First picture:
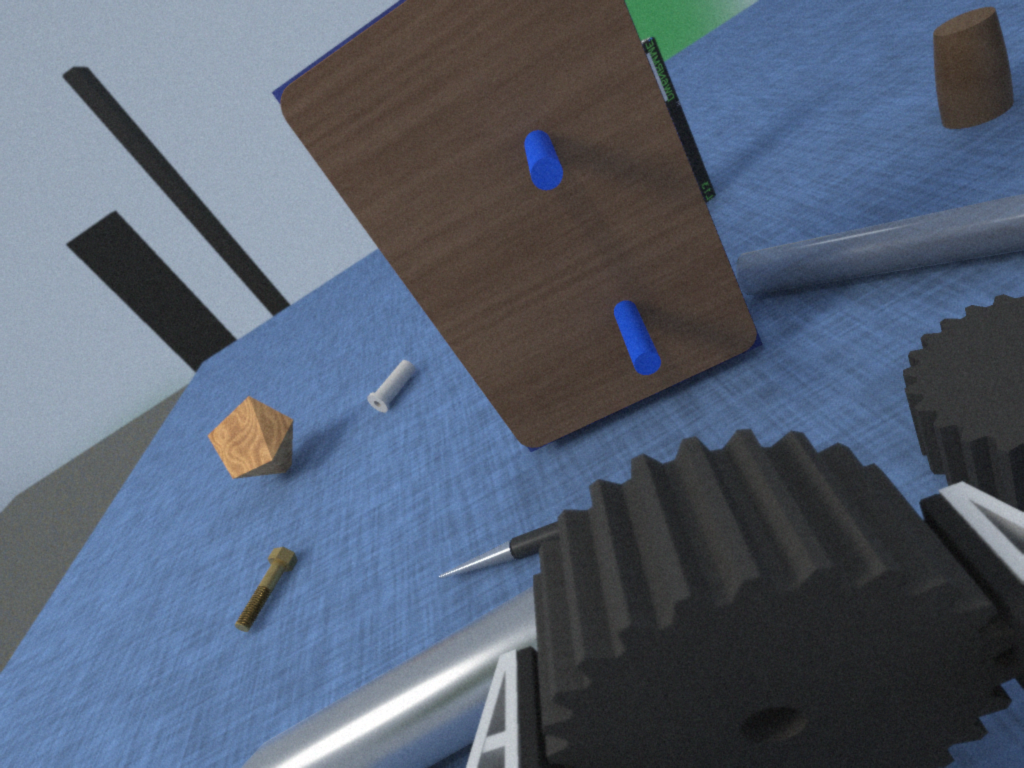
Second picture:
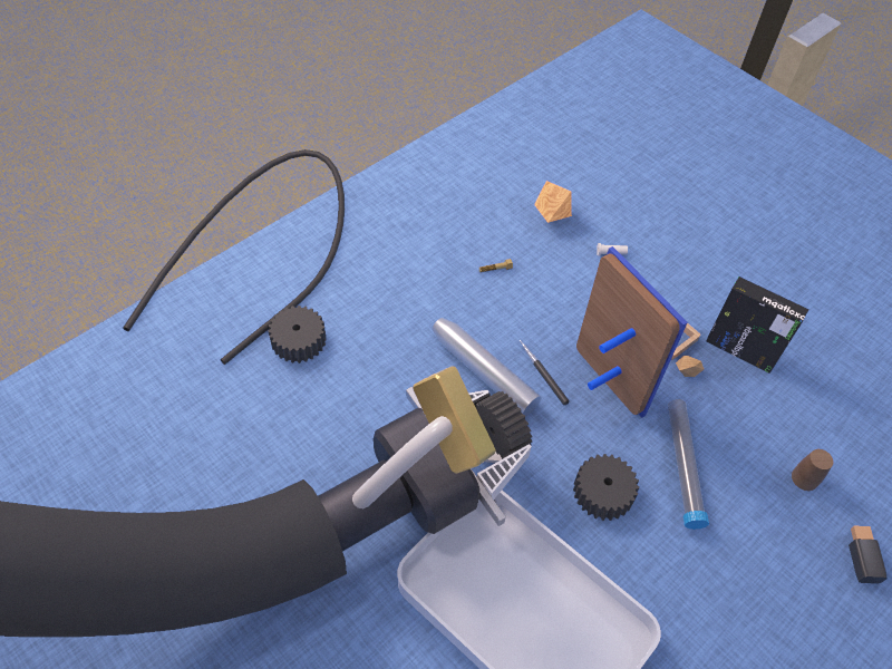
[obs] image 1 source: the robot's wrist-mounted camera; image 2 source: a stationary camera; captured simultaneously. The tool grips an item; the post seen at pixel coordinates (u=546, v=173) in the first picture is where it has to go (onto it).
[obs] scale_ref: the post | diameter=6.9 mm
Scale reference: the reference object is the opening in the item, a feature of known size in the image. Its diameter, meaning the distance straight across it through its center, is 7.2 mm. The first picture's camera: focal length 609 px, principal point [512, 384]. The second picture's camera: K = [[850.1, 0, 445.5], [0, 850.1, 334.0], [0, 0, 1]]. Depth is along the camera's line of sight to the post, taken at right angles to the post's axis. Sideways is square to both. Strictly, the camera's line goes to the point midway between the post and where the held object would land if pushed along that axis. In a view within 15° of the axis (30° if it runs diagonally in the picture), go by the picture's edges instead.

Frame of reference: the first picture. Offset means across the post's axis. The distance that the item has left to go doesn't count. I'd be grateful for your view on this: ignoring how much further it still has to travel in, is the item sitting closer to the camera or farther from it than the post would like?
farther
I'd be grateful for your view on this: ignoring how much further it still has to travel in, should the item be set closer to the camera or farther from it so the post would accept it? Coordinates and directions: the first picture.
closer
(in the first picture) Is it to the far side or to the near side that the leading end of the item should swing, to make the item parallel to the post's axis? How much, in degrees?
0 deg
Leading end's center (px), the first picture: [716, 576]
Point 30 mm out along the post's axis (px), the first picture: [559, 215]
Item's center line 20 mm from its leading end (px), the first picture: [773, 723]
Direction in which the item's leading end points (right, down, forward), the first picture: [-0.03, -0.53, 0.84]
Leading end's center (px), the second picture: [513, 419]
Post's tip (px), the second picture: [602, 349]
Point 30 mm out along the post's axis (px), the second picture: [571, 366]
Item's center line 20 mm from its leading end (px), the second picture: [492, 431]
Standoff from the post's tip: 79.8 mm
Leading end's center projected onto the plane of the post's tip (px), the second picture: [592, 374]
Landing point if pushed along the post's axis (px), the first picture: [616, 317]
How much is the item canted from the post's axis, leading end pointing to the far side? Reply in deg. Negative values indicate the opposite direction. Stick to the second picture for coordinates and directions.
0
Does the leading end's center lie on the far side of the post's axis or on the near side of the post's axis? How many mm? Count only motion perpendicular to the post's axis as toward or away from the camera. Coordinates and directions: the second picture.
Far side, 36.5 mm
